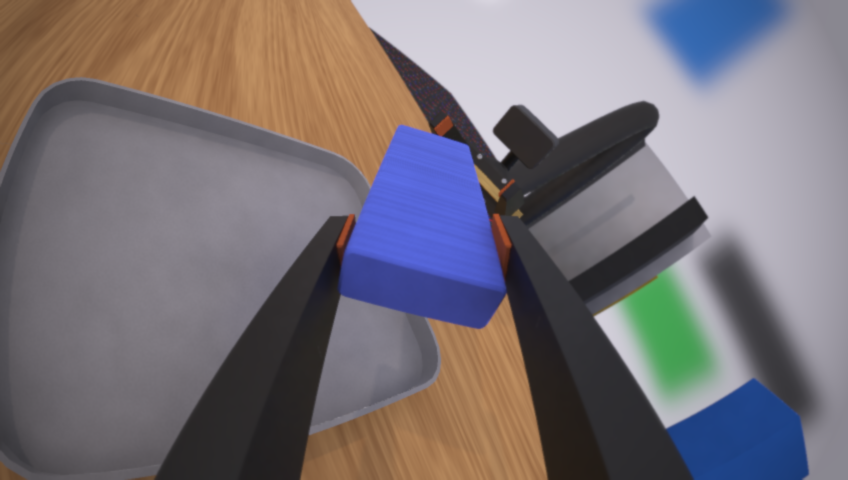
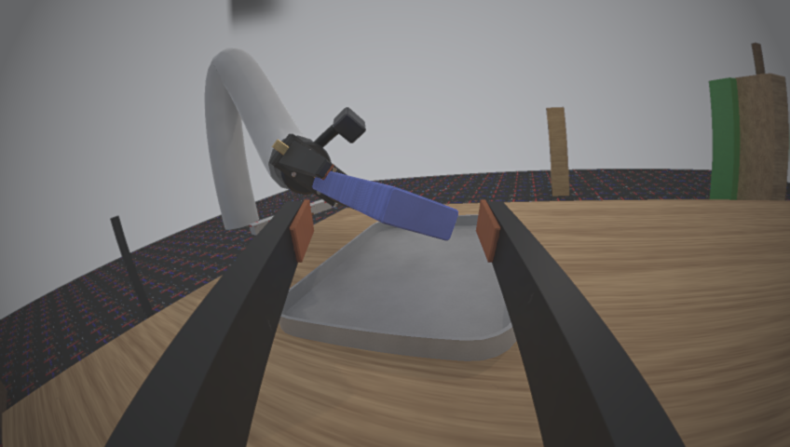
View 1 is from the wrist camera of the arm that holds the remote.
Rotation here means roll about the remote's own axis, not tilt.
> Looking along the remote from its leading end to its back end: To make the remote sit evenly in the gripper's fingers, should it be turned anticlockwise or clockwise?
clockwise
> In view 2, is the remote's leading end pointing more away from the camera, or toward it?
toward
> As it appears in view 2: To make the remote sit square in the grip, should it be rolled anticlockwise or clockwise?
clockwise
